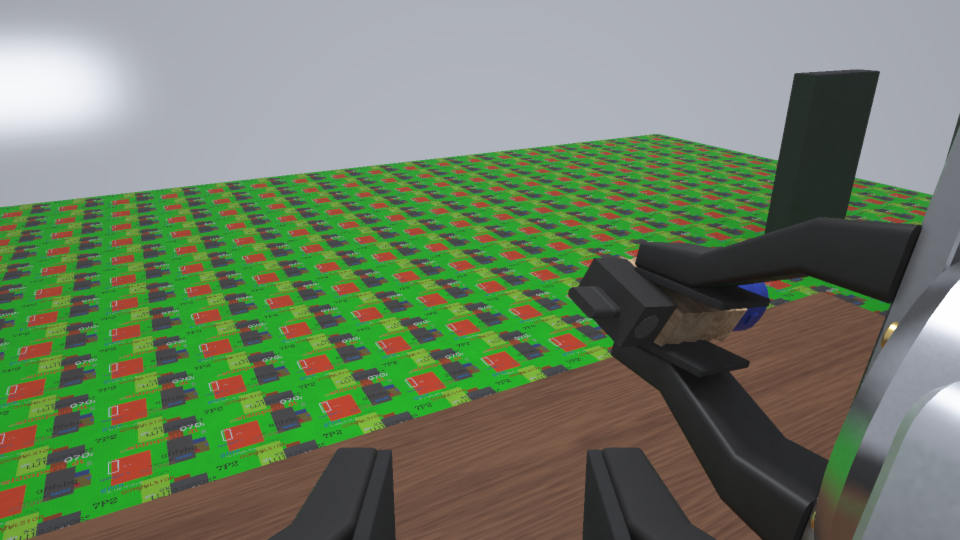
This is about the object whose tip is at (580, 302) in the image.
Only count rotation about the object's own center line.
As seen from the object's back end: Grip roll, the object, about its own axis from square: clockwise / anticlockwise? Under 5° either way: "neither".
anticlockwise

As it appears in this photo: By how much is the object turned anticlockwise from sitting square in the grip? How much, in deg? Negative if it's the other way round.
-18

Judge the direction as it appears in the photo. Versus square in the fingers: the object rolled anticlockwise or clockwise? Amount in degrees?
clockwise, 18°

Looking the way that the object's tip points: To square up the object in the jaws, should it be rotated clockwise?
yes
